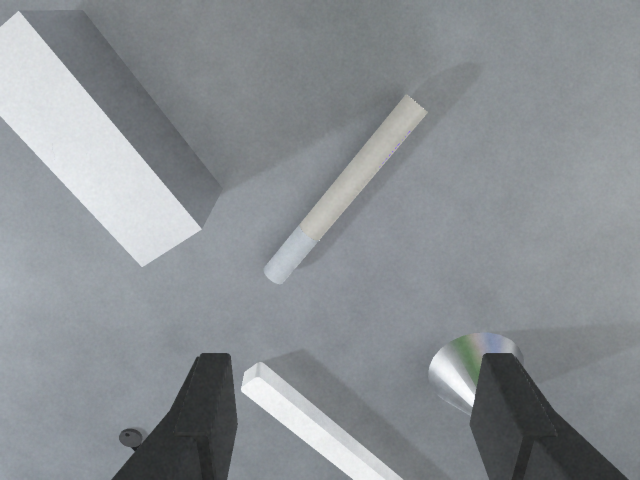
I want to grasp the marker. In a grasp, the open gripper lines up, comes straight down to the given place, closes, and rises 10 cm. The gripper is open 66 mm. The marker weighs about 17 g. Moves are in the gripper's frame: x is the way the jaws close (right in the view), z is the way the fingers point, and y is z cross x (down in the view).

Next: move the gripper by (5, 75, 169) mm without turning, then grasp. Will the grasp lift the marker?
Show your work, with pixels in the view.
Open fingertips: (292, 290) and (391, 290)
Their height above the table: 11 mm
Way in: a finger hits the marker at (277, 278).
Answer: No
